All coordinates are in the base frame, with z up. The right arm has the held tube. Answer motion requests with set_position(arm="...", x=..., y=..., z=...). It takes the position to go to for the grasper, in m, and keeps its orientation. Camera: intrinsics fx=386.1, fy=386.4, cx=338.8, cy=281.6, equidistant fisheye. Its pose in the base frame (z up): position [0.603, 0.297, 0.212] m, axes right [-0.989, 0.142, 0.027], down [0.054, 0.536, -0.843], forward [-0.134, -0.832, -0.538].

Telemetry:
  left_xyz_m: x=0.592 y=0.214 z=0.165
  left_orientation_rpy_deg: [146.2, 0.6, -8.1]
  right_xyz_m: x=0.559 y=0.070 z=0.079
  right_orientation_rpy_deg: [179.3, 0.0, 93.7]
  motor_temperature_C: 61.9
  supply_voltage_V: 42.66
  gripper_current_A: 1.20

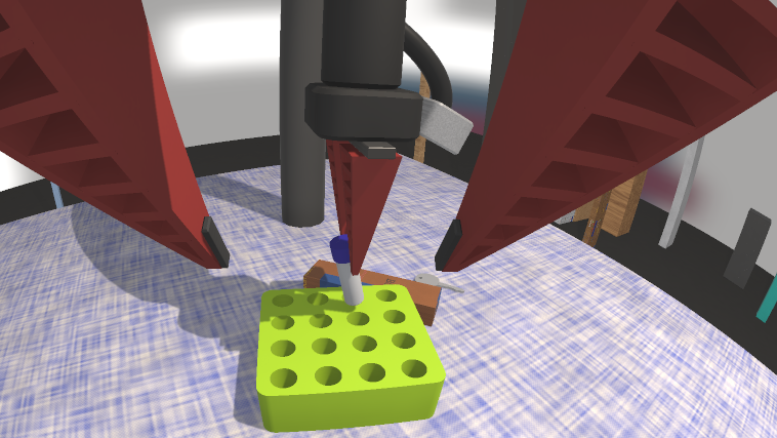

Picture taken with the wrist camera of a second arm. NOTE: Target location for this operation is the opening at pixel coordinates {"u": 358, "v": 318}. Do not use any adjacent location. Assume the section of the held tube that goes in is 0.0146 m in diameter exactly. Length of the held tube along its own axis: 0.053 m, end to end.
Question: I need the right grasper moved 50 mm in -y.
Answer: set_position(arm="right", x=0.559, y=0.020, z=0.079)

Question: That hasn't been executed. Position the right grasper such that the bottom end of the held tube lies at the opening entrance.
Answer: set_position(arm="right", x=0.558, y=0.082, z=0.070)
